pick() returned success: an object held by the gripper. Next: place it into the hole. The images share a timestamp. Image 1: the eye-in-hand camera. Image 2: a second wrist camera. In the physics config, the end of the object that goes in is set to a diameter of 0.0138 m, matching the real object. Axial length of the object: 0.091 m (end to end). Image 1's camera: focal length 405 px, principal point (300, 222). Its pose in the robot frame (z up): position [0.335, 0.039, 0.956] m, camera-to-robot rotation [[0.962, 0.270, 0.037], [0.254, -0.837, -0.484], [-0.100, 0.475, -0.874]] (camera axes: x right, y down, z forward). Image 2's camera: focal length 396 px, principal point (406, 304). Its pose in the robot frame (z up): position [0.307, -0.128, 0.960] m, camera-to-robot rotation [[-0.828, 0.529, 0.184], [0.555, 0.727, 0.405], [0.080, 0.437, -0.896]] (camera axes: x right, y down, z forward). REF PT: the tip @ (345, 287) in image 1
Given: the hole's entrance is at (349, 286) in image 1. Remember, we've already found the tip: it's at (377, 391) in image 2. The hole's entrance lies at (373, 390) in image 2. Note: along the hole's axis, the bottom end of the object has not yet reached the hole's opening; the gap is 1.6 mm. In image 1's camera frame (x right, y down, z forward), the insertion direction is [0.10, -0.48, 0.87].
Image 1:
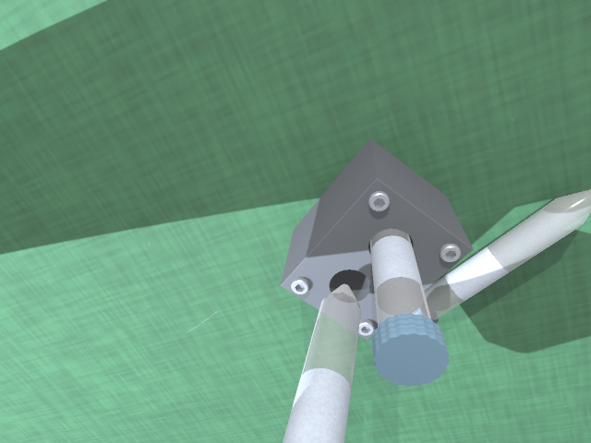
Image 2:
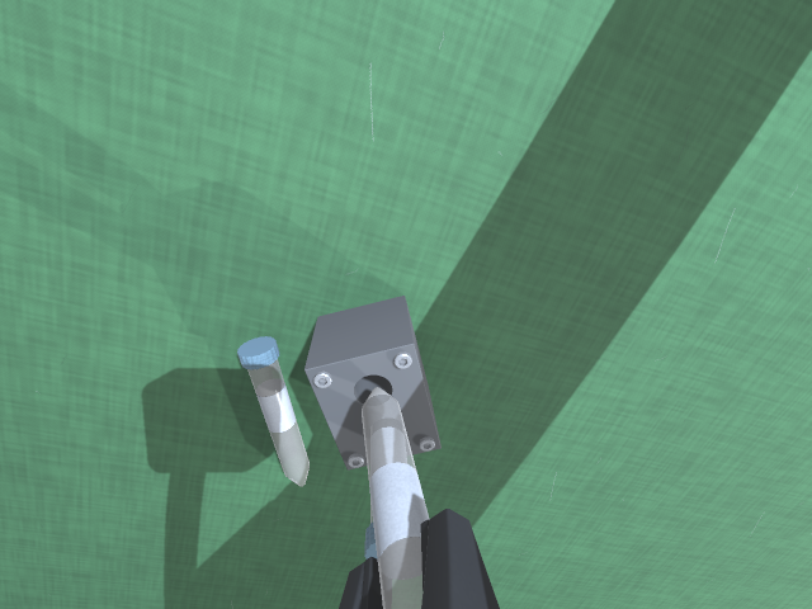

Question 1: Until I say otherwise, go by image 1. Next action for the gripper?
Tilt the object's tail end 6 degrees to the right, pivoting on its tip. Move the object 1.8 mm to the right and 0.6 mm further from the camera. Then slide it straight in.
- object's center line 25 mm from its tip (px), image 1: (335, 335)
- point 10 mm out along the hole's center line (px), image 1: (350, 304)
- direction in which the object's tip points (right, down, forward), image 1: [0.21, -0.45, 0.87]
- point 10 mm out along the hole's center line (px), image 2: (373, 408)
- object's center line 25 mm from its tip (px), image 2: (385, 434)
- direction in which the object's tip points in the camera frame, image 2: [-0.17, -0.37, 0.91]
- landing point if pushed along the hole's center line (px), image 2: (377, 388)
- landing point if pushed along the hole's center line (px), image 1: (345, 285)
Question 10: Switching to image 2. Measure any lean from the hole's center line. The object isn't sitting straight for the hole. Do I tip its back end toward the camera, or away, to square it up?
Away
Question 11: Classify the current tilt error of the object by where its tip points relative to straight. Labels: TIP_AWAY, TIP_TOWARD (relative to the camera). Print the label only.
TIP_AWAY
